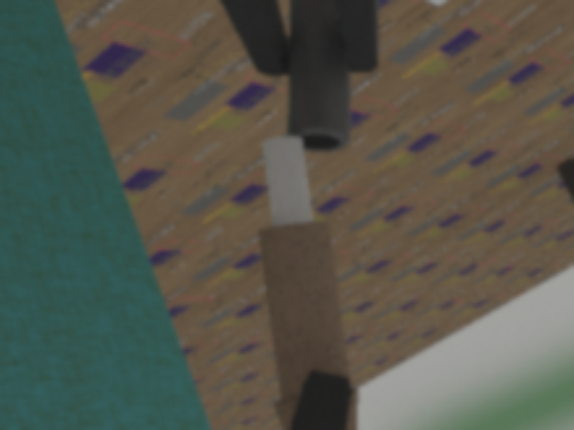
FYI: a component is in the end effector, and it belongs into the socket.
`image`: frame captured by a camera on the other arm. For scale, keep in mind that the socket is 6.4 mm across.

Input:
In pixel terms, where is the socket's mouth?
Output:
[319, 142]

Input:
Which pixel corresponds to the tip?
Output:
[282, 140]

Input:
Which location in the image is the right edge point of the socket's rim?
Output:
[340, 143]

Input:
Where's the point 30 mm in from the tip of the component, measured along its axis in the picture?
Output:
[309, 346]

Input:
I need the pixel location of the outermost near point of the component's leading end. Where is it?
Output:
[282, 136]

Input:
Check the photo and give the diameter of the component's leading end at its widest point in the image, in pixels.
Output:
40 px

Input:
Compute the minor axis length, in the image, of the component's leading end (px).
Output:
8 px

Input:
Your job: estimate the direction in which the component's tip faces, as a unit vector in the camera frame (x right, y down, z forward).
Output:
[-0.14, -0.99, 0.04]

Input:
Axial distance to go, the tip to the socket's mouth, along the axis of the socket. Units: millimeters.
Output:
0.7 mm

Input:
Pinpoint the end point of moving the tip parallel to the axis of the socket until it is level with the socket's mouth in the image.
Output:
[282, 135]

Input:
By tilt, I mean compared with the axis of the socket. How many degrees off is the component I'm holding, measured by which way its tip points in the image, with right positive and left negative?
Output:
-8°

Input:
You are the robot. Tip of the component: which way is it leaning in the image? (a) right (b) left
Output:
b

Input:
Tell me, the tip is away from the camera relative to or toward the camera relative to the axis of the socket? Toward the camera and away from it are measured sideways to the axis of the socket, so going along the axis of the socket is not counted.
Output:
Toward

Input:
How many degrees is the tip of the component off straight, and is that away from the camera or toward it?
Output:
10°, toward the camera
